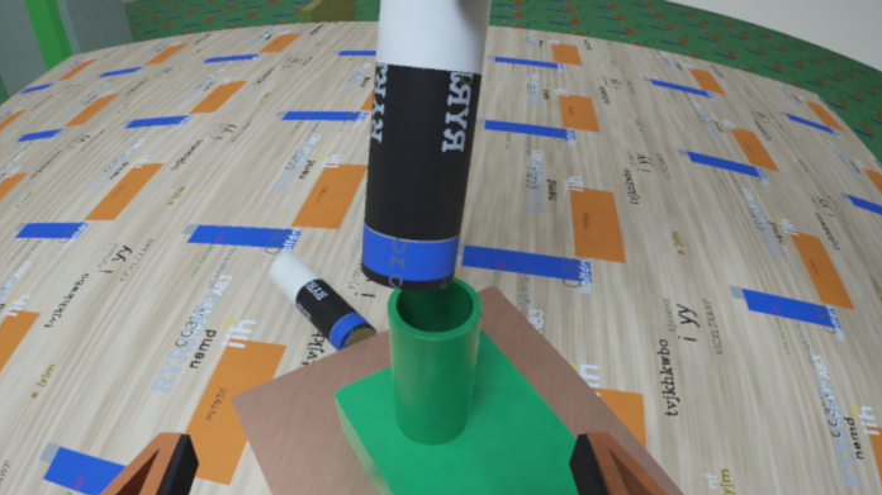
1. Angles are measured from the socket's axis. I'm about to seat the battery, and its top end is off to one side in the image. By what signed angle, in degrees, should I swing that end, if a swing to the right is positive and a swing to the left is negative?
-7°
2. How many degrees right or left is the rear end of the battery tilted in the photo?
7° right.
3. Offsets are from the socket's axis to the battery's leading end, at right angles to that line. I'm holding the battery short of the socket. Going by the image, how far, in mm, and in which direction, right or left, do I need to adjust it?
6.1 mm, right
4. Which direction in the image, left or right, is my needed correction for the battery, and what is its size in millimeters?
Right, 6.1 mm
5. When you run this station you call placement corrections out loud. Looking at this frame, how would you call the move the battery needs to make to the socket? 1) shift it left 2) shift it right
2
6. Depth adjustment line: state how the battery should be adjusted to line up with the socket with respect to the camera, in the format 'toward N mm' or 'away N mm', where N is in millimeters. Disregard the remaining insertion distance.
away 19.0 mm
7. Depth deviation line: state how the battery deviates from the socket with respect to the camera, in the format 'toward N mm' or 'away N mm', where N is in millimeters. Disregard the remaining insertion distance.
toward 19.0 mm
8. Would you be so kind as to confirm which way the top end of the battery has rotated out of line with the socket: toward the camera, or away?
Away
